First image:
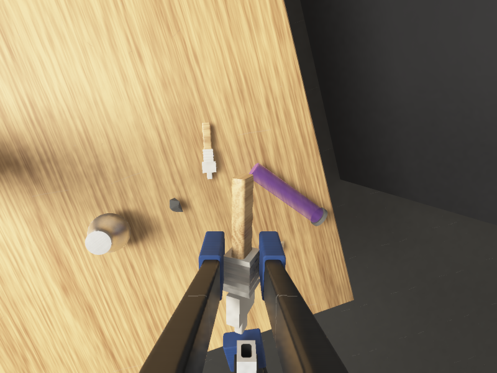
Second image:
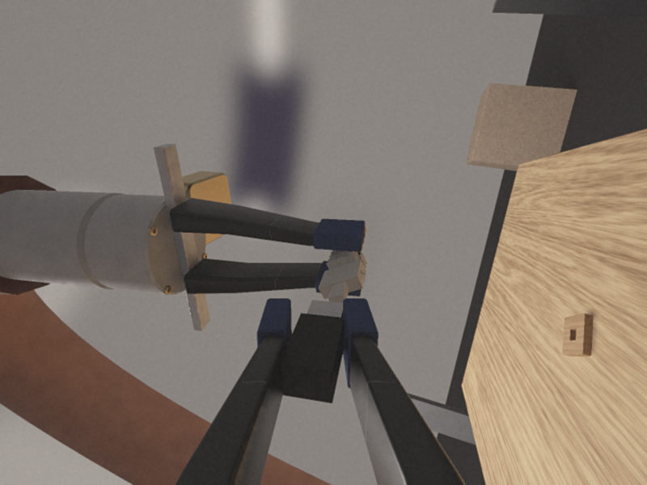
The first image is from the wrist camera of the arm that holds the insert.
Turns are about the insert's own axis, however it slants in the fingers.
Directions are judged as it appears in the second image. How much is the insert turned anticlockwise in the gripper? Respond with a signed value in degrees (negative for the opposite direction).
24
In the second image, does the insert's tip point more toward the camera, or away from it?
toward
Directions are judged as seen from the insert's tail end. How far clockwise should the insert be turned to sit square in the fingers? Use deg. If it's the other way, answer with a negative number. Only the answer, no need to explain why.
-24
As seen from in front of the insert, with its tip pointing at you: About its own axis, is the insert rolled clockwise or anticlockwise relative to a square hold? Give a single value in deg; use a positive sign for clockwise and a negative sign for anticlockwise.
-24
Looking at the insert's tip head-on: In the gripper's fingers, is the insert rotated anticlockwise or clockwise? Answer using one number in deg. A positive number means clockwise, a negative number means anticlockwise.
-24
